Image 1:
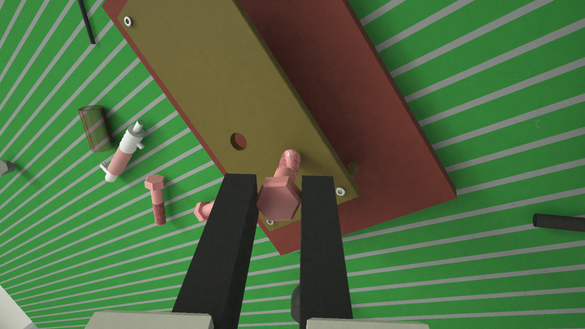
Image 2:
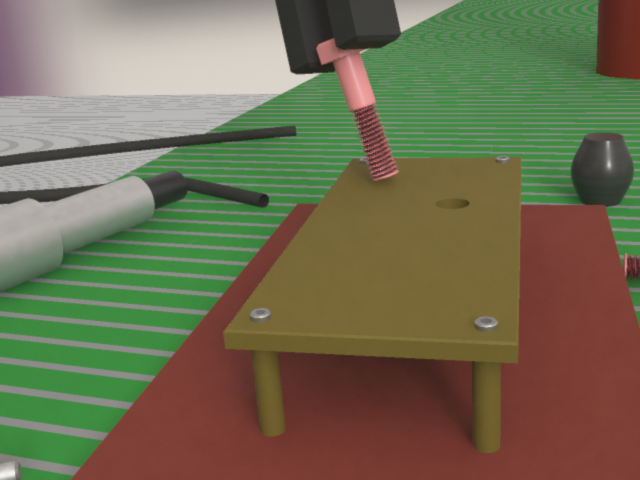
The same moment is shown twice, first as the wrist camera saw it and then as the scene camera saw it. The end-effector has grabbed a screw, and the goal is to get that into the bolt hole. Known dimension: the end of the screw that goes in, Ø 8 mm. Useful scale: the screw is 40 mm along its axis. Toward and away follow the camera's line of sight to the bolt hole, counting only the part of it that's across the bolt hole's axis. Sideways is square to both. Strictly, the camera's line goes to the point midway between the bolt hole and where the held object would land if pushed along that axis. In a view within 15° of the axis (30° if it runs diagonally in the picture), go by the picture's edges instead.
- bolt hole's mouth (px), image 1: (238, 141)
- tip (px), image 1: (291, 157)
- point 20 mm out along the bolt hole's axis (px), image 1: (211, 159)
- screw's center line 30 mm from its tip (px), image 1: (281, 188)
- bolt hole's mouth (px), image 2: (452, 203)
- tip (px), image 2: (385, 176)
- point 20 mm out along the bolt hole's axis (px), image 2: (451, 126)
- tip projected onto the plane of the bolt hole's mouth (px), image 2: (386, 183)
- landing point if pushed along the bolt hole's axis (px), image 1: (293, 155)

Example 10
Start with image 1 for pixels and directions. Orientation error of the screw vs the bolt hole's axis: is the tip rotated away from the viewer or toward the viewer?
away

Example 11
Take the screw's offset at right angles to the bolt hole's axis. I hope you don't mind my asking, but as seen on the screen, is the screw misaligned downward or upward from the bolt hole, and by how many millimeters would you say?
Downward, 19.3 mm

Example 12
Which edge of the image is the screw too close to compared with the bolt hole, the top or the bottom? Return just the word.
bottom

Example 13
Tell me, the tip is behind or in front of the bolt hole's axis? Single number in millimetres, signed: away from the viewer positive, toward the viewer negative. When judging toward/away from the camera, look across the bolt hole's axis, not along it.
-18.3

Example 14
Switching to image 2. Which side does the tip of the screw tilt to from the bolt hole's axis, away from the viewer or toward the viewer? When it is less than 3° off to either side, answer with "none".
toward
